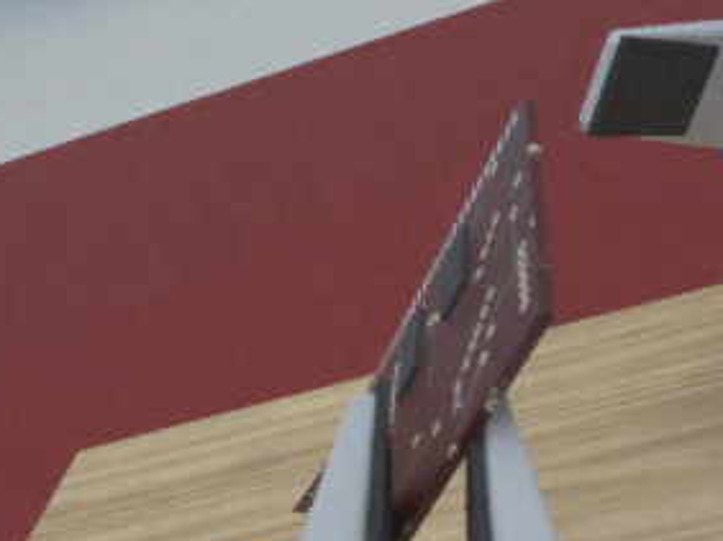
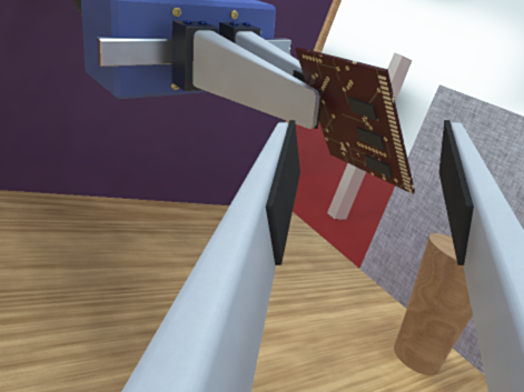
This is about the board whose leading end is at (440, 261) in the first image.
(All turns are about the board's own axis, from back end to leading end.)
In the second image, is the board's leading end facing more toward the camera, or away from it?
Toward

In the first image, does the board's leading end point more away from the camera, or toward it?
Away

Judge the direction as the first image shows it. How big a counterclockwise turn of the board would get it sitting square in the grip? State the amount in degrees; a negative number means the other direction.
25

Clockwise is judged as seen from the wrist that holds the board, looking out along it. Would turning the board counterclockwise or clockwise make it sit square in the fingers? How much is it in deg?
Counterclockwise, 25°
